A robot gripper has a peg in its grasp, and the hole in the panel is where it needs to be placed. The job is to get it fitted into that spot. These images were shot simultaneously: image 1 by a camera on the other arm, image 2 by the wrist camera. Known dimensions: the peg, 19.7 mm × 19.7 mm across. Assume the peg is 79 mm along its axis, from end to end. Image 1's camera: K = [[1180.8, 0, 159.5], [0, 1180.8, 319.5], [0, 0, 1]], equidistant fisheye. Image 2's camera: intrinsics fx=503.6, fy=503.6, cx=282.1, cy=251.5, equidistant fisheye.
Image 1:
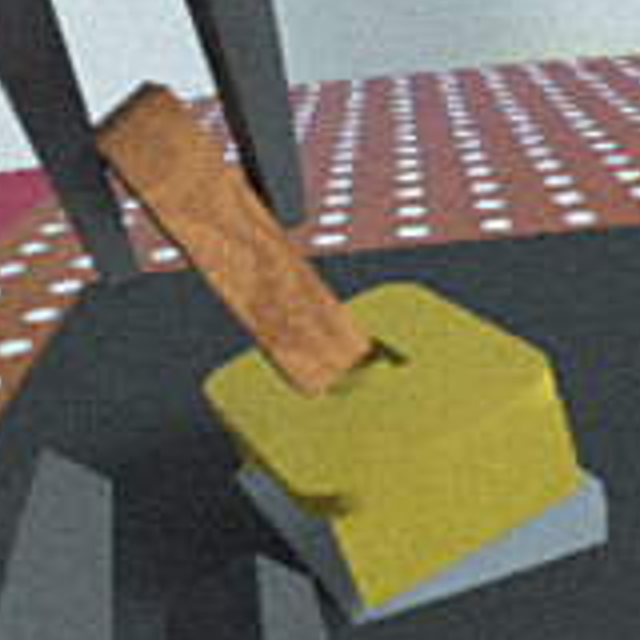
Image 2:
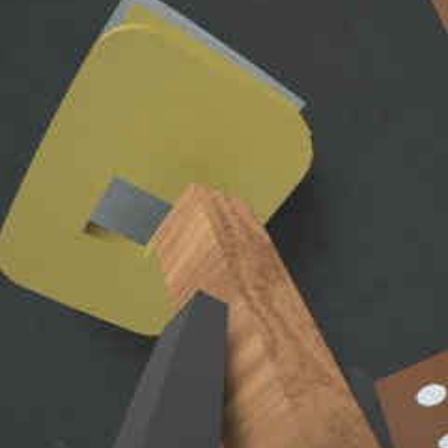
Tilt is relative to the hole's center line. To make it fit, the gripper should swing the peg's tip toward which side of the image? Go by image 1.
Left
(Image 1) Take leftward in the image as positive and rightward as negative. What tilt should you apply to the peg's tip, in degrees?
15.5°
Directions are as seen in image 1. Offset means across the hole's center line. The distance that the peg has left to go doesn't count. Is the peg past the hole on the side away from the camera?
No
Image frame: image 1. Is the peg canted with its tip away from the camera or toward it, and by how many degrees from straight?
Tip away from the camera, 3.1°
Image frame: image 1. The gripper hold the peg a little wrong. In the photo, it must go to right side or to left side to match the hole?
Right side
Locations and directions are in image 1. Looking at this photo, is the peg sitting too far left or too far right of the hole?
It's sitting too far left.
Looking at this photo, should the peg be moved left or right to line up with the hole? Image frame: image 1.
It should be moved right.
